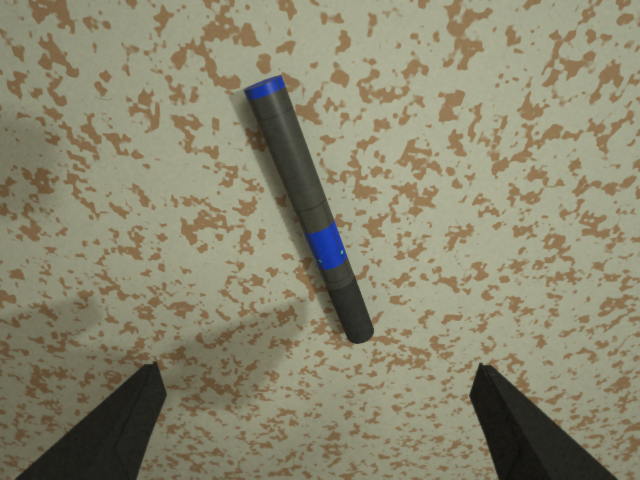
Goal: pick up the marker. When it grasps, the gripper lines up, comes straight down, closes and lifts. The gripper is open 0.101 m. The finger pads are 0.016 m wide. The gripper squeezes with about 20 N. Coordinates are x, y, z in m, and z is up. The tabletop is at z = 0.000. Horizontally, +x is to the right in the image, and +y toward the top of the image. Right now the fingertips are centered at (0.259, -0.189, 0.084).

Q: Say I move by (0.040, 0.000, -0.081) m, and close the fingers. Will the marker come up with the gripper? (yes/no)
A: yes

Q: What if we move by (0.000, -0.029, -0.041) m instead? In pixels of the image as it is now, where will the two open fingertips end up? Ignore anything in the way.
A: (207, 347) and (429, 348)

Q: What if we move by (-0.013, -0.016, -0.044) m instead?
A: (175, 320) and (402, 321)

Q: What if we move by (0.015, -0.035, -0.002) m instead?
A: (223, 436) and (491, 437)

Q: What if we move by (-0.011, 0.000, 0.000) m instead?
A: (129, 378) and (440, 379)

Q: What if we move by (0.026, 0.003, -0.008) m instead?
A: (246, 352) and (545, 353)

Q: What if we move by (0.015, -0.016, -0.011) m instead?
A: (224, 381) and (495, 382)

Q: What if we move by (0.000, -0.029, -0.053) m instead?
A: (214, 327) and (423, 328)
